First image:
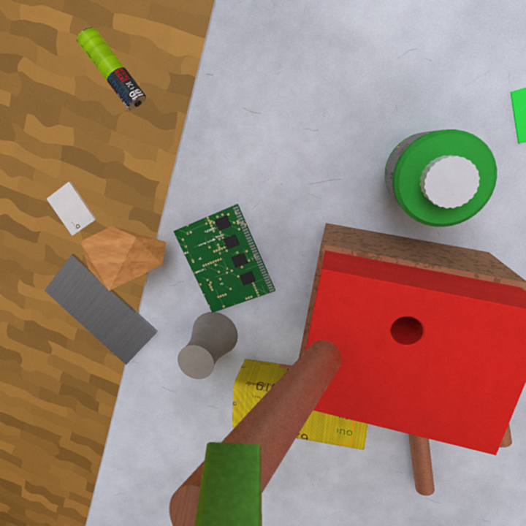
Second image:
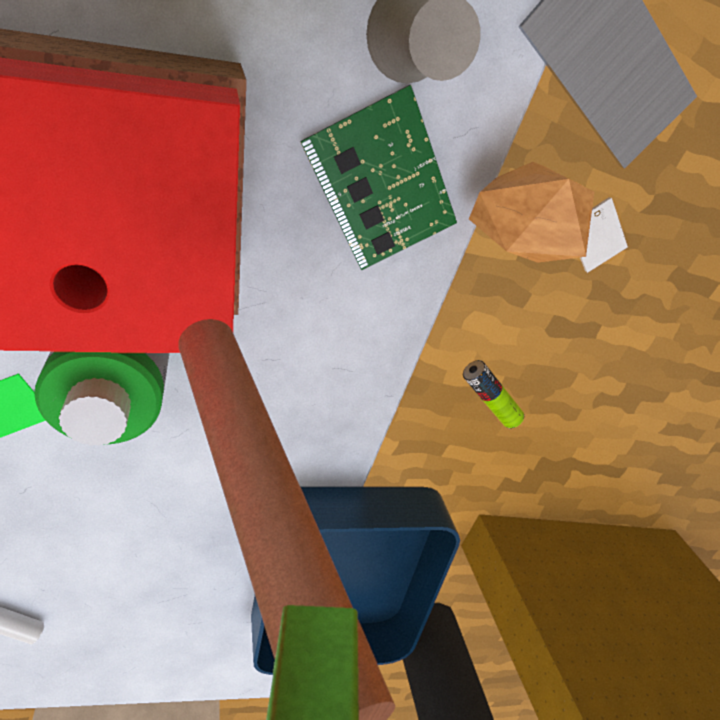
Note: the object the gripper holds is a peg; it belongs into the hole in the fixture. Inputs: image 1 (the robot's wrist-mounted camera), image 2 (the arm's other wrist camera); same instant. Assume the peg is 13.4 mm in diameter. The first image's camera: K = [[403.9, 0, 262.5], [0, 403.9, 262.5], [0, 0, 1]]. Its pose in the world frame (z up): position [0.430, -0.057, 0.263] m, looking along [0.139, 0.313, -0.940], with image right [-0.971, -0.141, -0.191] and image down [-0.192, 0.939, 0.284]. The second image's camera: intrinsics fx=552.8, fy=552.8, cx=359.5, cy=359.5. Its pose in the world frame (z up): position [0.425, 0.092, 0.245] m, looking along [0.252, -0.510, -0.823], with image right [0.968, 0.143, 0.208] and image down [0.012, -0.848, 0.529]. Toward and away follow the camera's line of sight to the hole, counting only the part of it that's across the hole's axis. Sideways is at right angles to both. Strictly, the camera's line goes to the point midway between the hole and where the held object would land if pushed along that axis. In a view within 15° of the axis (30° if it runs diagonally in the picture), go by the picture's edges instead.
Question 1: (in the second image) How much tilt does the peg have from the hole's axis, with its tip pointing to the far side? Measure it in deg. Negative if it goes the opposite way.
-3
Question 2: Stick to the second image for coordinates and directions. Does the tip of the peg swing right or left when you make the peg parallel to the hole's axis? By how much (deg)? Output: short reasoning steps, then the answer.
Tip at [206, 341]
50 mm back along its center line: [266, 503]
If it were straight, that would be at [200, 490]
The difference has a component of 71.3 px right
At about 5.63 px/mm, that's 71.3 / 5.63 = 12.7 mm
Its tail end leans asin(12.7 / 50) = 15° that way, so its tip points left
So: 15° right
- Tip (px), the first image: [324, 357]
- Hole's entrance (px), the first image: [406, 331]
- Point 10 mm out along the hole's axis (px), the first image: [410, 342]
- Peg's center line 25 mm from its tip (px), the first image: [304, 382]
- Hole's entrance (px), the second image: [80, 288]
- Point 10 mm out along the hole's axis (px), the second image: [72, 304]
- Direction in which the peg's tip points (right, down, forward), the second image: [-0.41, -0.61, 0.68]
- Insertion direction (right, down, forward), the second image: [-0.21, -0.53, 0.82]
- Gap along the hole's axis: 33.1 mm
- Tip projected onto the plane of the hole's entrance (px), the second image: [209, 285]
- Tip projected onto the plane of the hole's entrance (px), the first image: [327, 320]
